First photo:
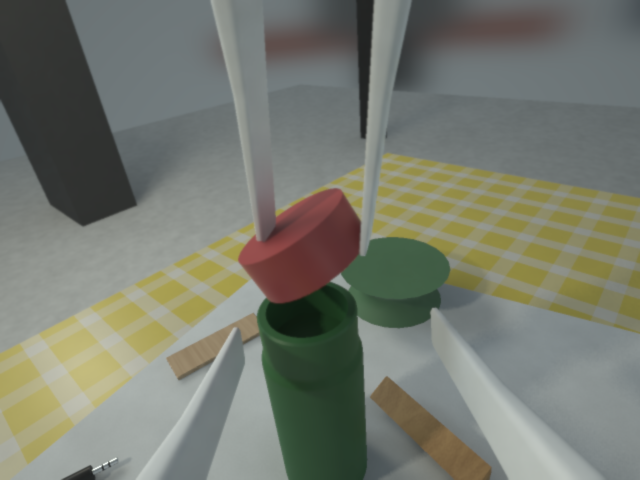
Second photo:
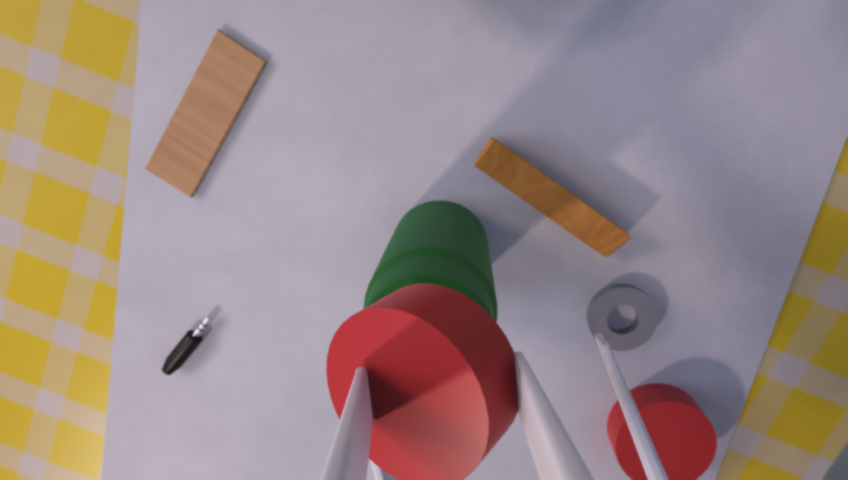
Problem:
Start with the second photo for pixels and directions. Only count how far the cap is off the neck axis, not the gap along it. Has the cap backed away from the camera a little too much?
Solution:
No

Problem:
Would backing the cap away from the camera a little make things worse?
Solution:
No

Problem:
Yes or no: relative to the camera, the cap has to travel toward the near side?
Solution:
No

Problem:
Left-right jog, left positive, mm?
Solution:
5.1 mm

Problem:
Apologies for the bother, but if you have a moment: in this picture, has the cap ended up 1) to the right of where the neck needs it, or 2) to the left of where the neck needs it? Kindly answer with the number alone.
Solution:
1

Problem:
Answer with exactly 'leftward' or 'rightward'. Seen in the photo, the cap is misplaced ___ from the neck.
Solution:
rightward

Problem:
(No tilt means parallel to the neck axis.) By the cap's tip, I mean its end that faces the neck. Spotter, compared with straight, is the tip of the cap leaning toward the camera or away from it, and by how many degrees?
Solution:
Toward the camera, 7°

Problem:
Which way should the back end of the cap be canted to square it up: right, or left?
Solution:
It should be canted right.

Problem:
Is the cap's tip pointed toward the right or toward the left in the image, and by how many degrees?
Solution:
Toward the right, 28°

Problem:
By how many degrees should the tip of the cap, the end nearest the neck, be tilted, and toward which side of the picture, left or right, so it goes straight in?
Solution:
28° to the left
